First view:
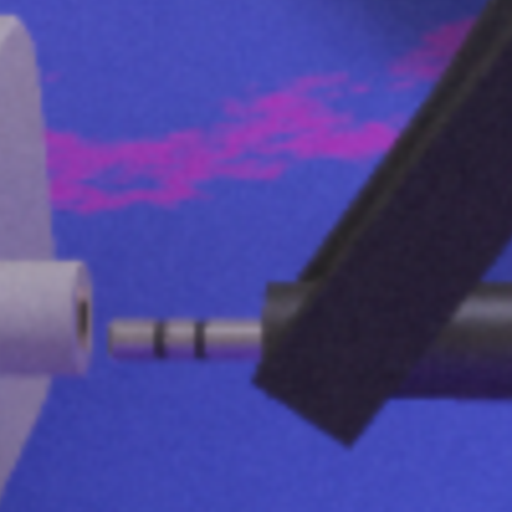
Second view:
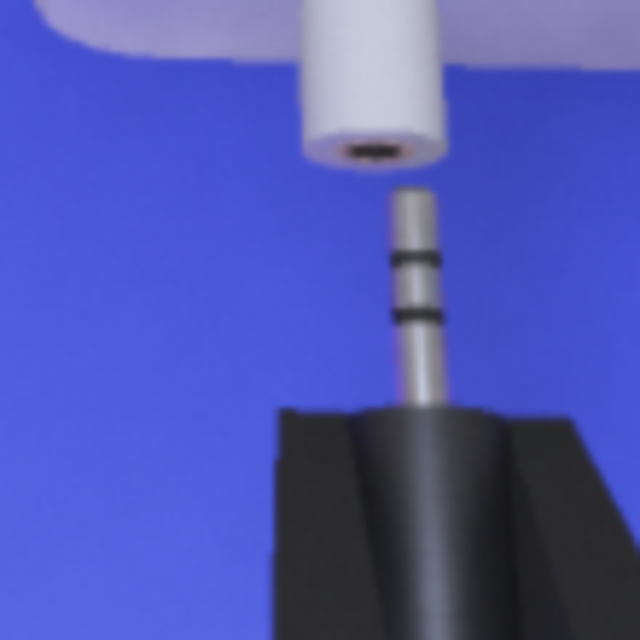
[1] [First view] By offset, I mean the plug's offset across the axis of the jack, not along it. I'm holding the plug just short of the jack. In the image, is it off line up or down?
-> down
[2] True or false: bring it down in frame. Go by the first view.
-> False
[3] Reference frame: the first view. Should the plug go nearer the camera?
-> Yes
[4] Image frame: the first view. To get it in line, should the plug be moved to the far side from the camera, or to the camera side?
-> To the camera side, 3.7 mm.
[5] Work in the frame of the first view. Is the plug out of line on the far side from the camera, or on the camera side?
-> On the far side from the camera, 3.7 mm.
